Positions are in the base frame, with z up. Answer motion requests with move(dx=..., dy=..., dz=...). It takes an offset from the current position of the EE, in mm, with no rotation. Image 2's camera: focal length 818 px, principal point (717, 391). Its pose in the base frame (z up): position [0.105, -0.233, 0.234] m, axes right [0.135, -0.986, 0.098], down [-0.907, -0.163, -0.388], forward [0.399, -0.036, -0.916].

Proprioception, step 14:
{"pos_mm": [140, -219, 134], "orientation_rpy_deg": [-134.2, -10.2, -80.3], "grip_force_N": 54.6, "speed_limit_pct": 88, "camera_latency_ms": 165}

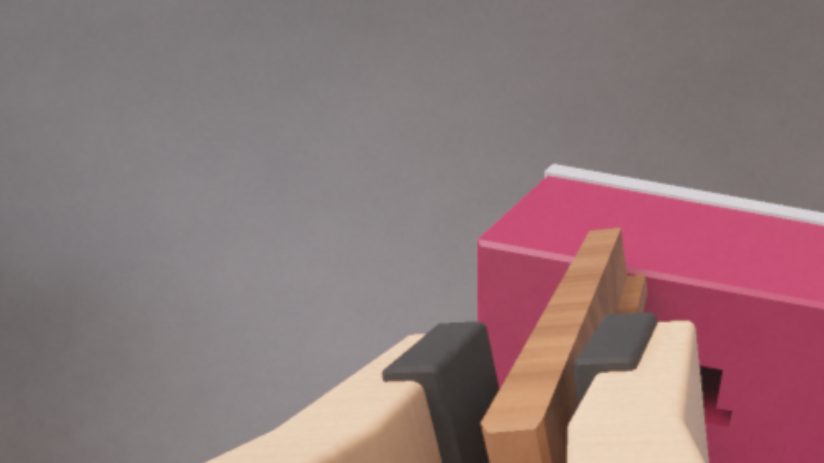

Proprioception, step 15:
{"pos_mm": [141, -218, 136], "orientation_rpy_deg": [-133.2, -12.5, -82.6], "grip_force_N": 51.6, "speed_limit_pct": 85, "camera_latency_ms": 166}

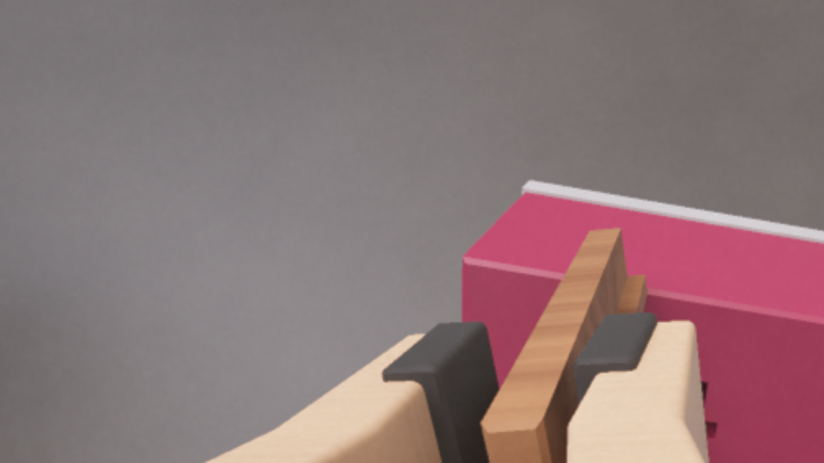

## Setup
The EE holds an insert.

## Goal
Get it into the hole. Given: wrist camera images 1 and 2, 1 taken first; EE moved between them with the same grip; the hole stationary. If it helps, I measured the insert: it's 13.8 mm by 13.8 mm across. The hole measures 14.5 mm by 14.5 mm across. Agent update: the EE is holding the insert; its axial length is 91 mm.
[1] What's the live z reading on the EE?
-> 136 mm
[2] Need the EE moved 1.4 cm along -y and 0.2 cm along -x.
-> move(dx=-2, dy=-14, dz=0)
